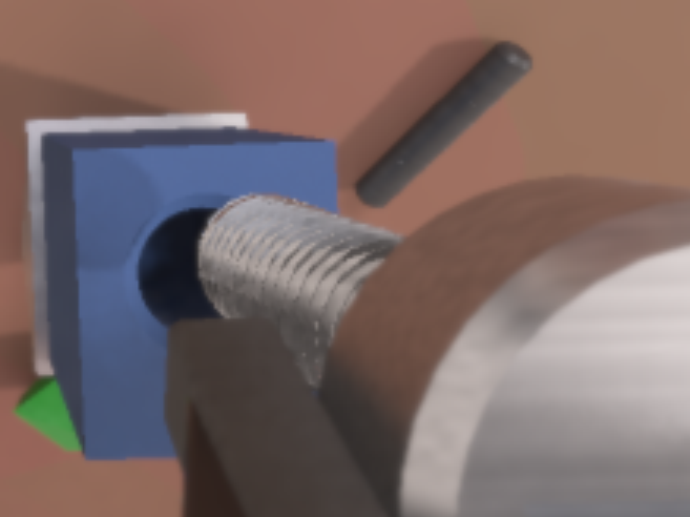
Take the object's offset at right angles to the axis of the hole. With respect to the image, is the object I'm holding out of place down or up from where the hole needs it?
up
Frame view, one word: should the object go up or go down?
down
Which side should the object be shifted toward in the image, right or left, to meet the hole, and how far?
Left, 4.0 mm
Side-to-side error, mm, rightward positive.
4.0 mm
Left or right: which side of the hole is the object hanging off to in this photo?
right
